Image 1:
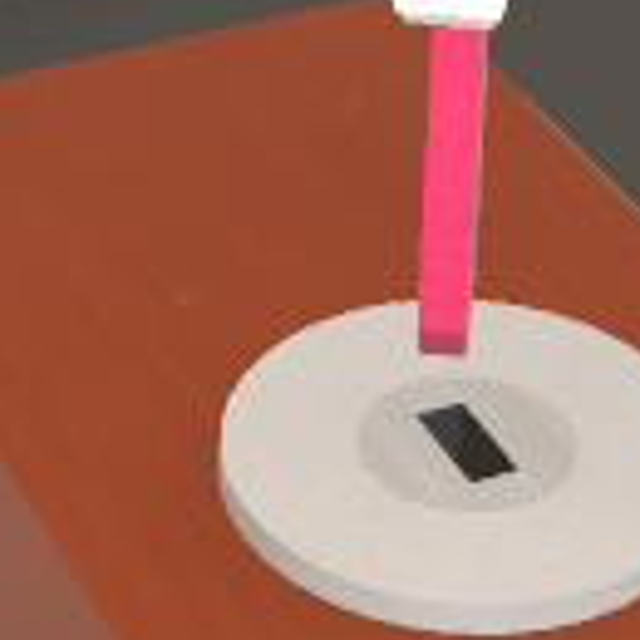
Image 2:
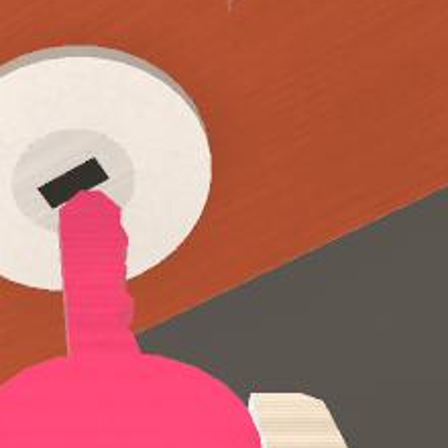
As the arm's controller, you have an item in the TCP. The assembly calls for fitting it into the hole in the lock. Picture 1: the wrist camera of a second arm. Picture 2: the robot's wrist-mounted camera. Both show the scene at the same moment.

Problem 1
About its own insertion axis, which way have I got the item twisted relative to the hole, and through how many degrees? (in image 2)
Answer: Clockwise, through 33 degrees.
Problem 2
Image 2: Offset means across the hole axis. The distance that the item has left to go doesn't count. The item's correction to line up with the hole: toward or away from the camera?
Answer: Away
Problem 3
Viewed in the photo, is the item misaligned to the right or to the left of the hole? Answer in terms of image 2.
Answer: Right
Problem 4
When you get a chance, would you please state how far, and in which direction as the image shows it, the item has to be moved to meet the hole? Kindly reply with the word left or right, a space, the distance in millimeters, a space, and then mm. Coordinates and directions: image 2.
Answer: left 1 mm
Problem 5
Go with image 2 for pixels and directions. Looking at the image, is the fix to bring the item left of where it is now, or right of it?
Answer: The fix is to bring it left.
